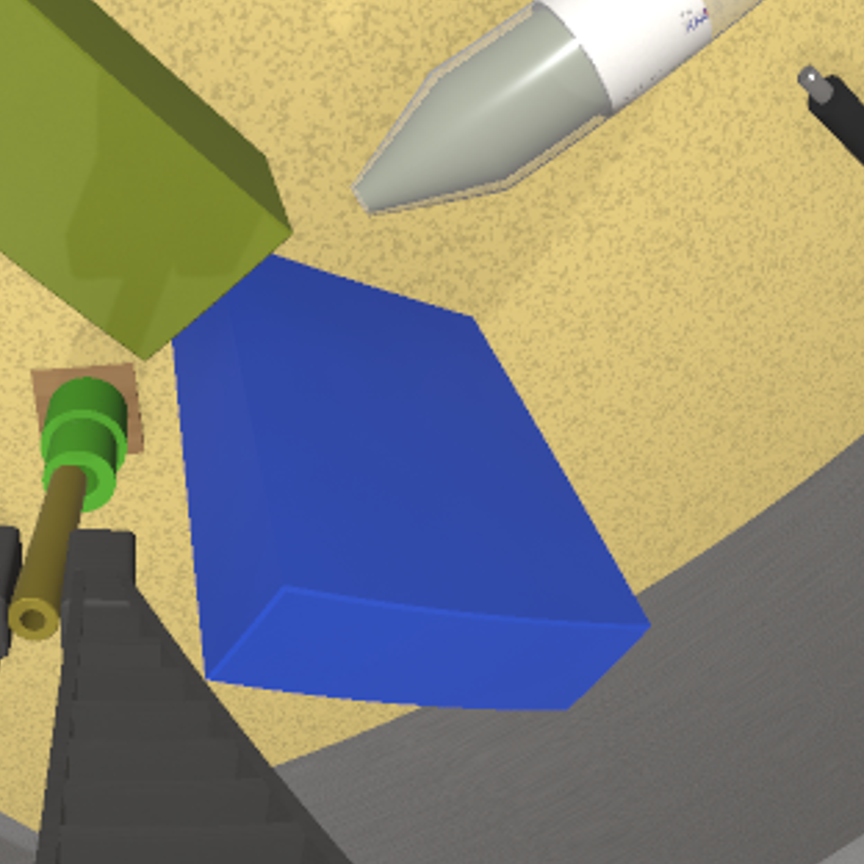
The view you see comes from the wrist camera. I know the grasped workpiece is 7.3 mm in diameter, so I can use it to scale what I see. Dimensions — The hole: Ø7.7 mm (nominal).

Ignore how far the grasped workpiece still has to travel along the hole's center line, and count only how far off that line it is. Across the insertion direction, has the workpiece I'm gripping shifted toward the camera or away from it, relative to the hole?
It has shifted toward the camera.

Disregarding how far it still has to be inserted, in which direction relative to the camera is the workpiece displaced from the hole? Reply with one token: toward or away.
toward

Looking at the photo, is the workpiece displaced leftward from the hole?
Yes

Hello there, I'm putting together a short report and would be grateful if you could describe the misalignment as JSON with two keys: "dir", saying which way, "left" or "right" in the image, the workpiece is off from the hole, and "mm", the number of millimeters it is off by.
{"dir": "left", "mm": 2.0}

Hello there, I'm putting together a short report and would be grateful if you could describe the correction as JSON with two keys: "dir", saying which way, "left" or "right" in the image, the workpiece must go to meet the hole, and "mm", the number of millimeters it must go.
{"dir": "right", "mm": 2.0}

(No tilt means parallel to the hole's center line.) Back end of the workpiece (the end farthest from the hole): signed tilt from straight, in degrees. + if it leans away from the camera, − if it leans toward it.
-8°

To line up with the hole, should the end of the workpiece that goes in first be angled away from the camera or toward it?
toward

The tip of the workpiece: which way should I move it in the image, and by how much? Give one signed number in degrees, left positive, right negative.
2°
